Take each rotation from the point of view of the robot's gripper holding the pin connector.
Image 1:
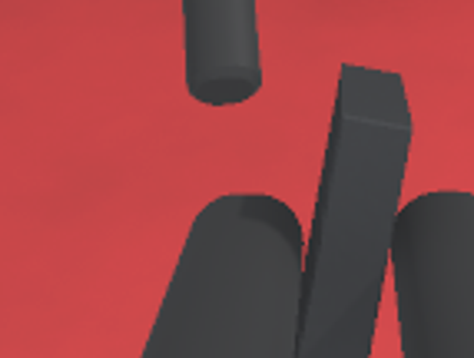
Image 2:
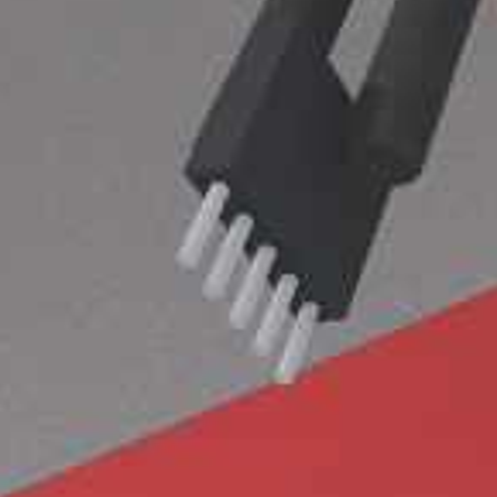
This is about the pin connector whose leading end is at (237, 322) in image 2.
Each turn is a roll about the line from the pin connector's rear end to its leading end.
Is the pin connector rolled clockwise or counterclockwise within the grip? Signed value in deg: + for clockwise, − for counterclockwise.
+11
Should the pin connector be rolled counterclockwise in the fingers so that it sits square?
yes
